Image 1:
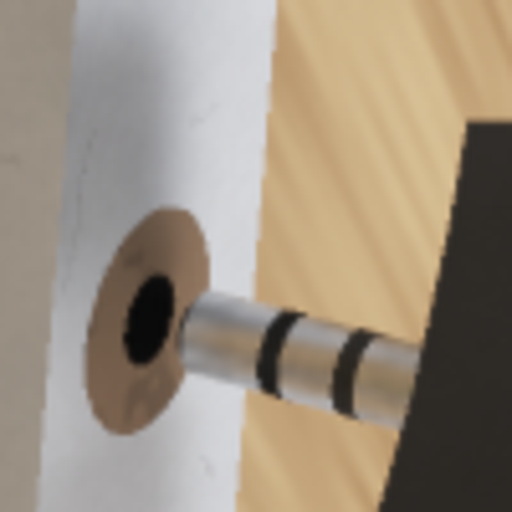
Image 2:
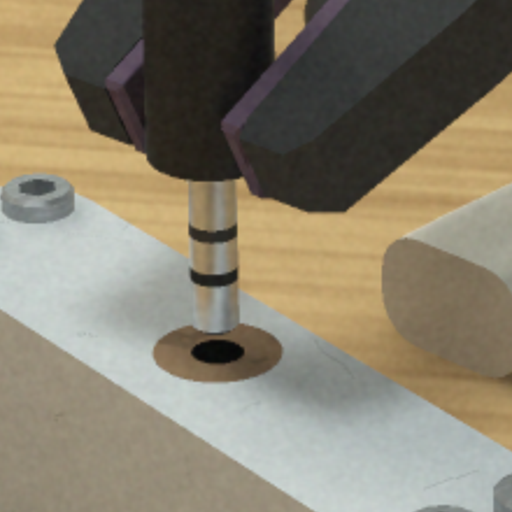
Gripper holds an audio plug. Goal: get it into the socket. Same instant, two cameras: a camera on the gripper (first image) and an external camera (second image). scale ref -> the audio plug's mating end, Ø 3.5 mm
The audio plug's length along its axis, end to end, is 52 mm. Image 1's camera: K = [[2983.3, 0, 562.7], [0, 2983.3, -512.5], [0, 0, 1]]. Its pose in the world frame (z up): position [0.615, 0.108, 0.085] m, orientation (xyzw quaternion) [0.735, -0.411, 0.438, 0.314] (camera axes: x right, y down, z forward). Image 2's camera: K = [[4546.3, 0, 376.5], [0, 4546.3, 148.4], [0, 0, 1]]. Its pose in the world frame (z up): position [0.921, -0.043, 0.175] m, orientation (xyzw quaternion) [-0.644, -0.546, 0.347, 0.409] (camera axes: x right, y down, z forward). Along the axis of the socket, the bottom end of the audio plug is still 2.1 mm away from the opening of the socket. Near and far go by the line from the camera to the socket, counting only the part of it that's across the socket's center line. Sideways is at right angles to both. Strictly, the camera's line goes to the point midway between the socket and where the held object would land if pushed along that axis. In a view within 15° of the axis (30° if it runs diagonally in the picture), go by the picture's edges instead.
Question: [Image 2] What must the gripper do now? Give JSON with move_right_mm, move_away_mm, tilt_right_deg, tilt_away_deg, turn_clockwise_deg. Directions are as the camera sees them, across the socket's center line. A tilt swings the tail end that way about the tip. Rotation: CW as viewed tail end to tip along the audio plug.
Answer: {"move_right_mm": 0.1, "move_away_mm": 0.1, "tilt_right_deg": 0, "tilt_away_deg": 0, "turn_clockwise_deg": 0}
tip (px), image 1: (192, 329)
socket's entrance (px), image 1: (148, 319)
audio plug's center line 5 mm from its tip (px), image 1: (295, 356)
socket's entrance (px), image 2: (217, 352)
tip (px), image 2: (215, 328)
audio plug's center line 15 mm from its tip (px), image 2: (211, 141)
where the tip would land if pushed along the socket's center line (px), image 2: (216, 353)
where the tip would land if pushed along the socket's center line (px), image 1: (151, 318)
